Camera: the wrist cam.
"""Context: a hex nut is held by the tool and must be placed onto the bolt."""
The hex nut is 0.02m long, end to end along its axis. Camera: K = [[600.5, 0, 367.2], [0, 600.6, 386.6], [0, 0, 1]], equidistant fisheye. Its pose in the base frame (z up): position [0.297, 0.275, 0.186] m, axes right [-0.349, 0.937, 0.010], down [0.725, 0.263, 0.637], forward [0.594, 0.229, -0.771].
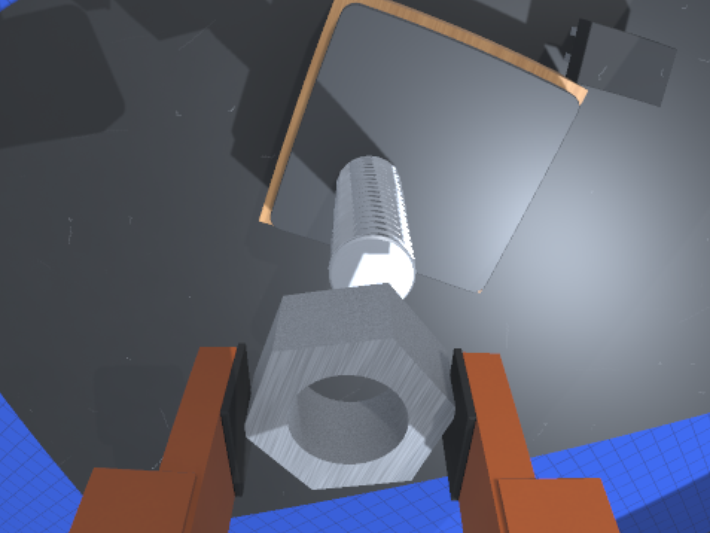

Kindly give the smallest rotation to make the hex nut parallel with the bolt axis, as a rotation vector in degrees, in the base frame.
[0, 0, 0]
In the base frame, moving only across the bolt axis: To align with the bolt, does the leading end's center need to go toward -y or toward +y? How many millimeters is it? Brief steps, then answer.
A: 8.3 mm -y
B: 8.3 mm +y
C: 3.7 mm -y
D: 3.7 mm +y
Move to the right ≈ 5.7 mm, along [-0.35, 0.94, 0.00]
Move further from the camera ≈ -4.8 mm, along [0.94, 0.35, 0.00]
y: 5.7 × 0.94 + -4.8 × 0.35 = 3.7 mm
So: D
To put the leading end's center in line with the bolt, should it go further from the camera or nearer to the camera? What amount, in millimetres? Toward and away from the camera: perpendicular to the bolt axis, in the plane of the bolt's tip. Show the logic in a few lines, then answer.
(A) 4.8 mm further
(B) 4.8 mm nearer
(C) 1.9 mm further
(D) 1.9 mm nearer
Leading end at [349, 361], bolt at [372, 275]
Gap along the axis ≈ 31.1 mm
Pushed straight on, it lands at [351, 291]
Its miss has a component of 15.5 px further from the camera
Scale that way ≈ 3.25 px/mm
Offset = 15.5 / 3.25 = 4.8 mm
So: B
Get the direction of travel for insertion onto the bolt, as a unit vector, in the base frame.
[0.00, 0.00, -1.00]
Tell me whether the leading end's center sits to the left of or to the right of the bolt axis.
left
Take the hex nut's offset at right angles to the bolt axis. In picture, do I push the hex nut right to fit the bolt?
Yes
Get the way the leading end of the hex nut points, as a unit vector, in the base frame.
[0.00, 0.00, -1.00]
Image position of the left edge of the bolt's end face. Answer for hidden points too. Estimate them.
[331, 276]
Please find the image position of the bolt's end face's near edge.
[372, 238]
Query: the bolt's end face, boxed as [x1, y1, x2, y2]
[331, 238, 413, 310]
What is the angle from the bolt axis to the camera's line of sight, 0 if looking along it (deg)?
29 degrees
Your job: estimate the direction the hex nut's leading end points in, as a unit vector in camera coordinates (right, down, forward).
[-0.01, -0.64, 0.77]
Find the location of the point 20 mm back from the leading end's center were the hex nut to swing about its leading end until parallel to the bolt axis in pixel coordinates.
[347, 421]
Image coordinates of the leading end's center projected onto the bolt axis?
[374, 343]
